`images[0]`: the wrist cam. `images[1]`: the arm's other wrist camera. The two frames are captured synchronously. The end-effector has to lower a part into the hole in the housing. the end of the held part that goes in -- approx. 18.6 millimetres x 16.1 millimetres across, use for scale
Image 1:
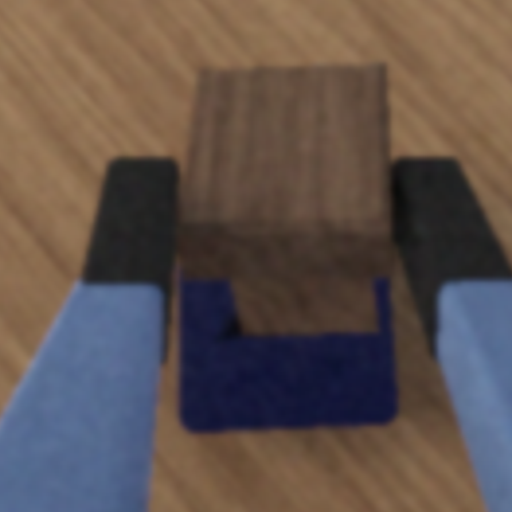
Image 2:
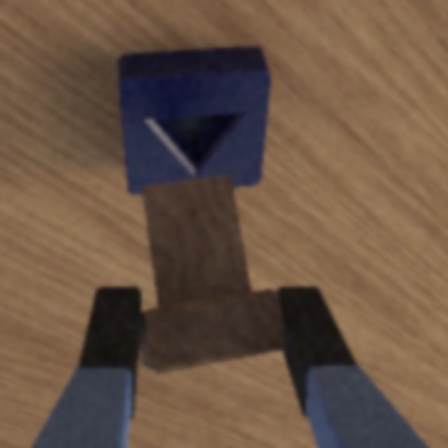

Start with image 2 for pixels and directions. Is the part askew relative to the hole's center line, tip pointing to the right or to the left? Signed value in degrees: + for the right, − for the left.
0
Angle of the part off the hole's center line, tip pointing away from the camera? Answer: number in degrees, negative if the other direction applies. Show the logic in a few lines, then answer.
If it were straight, the part would be seen about 47° from end-on
It's seen about 79° from end-on
Its back end leans 79 - 47 = 32° further from the camera, so its tip points nearer to the camera
Answer: -32
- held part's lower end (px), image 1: (311, 296)
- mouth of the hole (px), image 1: (284, 297)
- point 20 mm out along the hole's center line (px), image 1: (279, 298)
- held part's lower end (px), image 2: (183, 185)
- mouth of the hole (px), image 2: (195, 137)
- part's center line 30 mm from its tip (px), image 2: (206, 335)
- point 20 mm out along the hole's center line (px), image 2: (207, 204)
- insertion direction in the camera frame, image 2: [-0.13, -0.64, 0.76]
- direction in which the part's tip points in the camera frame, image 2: [-0.16, -0.94, 0.30]
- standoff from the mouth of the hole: 14.4 mm
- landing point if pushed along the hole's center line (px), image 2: (176, 139)
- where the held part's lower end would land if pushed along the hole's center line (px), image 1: (312, 296)
